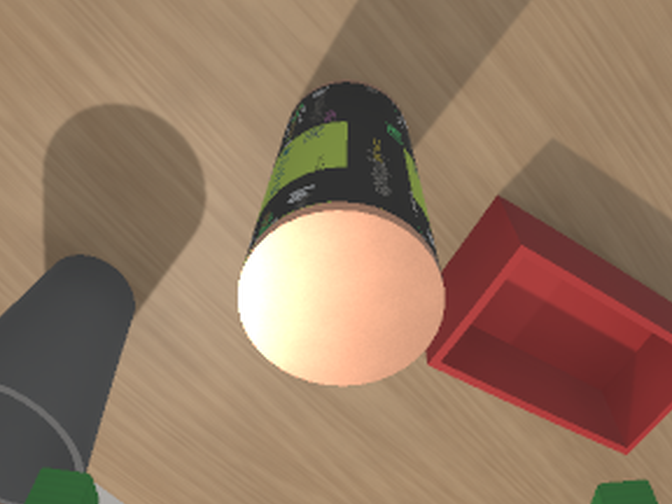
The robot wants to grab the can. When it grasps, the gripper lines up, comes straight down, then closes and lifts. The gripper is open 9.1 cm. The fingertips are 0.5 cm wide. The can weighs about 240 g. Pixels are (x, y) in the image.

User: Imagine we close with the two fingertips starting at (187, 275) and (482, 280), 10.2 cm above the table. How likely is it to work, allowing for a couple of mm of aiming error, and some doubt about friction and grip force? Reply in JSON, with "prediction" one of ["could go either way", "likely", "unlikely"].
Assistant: {"prediction": "likely"}
